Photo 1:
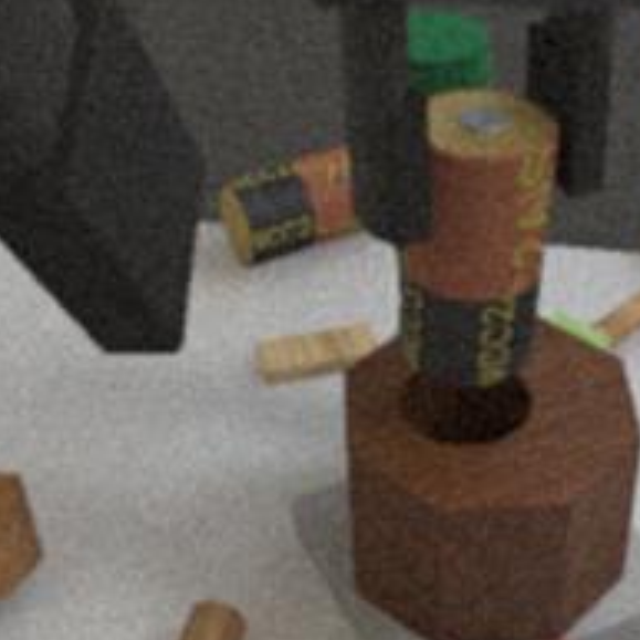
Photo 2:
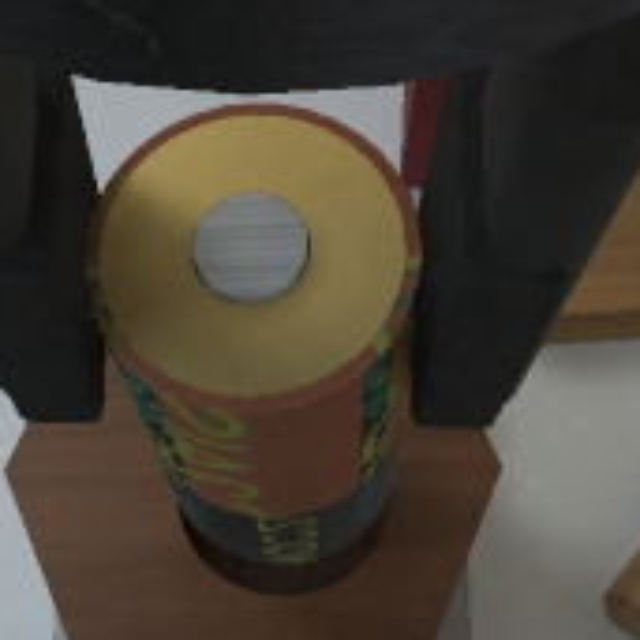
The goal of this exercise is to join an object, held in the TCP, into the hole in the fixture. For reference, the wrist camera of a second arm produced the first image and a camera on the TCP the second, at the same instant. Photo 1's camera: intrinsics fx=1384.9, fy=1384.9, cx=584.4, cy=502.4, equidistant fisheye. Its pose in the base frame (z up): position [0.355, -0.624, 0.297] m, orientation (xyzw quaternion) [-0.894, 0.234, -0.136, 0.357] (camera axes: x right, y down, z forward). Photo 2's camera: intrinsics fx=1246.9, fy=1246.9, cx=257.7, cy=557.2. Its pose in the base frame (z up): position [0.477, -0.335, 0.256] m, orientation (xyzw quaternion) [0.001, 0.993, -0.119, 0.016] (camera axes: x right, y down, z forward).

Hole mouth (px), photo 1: (465, 400)
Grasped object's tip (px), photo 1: (466, 342)
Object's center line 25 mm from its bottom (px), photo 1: (472, 258)
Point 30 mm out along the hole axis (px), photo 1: (467, 305)
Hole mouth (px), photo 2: (284, 490)
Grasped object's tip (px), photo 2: (282, 453)
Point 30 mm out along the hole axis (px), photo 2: (281, 426)
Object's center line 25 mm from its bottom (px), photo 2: (272, 389)
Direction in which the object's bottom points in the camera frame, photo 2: [0.07, 0.24, 0.97]
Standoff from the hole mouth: 18.6 mm
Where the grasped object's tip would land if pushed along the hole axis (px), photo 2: (284, 490)
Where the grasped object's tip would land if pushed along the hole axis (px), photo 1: (465, 400)
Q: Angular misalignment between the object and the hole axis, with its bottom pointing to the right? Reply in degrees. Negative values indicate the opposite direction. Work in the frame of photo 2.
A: 2
